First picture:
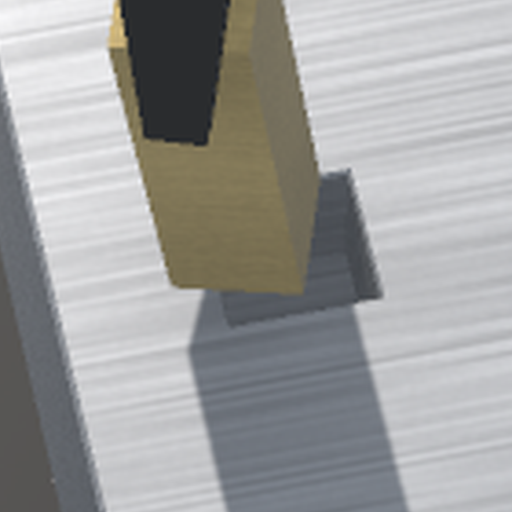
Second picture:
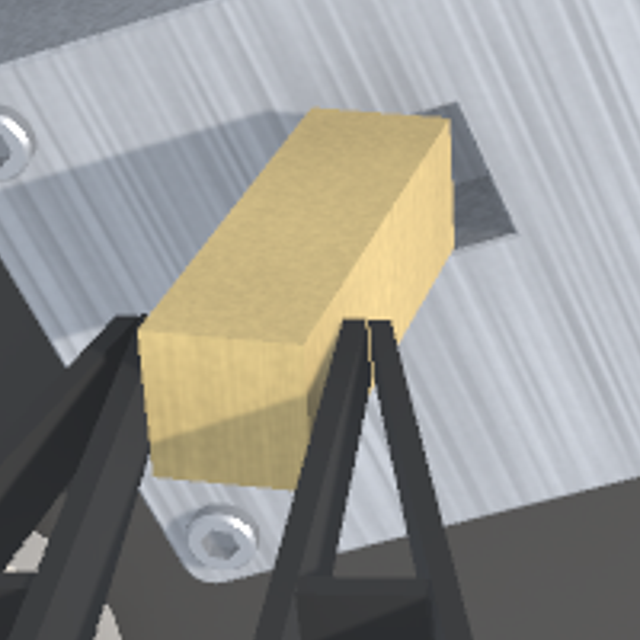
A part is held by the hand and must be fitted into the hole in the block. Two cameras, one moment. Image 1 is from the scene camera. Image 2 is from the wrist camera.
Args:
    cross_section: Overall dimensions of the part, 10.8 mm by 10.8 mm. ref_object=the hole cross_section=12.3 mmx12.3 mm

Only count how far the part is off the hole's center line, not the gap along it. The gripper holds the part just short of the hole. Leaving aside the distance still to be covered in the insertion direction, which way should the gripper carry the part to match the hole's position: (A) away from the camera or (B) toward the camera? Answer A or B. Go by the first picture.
A
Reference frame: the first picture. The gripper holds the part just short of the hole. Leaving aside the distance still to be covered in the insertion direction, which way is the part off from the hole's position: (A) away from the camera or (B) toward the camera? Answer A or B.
B
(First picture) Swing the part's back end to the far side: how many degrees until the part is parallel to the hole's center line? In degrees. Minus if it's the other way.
5
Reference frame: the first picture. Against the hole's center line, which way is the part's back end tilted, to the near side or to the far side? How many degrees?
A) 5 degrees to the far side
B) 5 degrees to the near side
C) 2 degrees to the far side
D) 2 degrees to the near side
B
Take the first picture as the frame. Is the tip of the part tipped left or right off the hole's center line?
right
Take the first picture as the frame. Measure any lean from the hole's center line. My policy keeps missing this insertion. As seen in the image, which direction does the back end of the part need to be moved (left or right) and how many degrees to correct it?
Right, 7 degrees
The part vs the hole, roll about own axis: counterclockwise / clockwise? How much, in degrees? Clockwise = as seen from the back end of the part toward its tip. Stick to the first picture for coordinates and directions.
clockwise, 20 degrees
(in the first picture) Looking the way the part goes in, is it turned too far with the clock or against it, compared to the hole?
With it
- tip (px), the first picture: (245, 231)
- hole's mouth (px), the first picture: (289, 247)
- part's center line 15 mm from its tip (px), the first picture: (223, 138)
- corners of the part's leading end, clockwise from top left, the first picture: (189, 169), (320, 176), (303, 294), (171, 287)
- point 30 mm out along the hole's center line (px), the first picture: (292, 27)
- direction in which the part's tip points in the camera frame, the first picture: [0.16, 0.35, 0.92]
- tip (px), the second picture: (383, 177)
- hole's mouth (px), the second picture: (413, 191)
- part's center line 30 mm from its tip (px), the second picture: (263, 357)
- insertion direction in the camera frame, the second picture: [0.04, -0.57, 0.82]
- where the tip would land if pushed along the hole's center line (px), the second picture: (391, 153)
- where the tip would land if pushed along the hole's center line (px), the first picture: (245, 258)
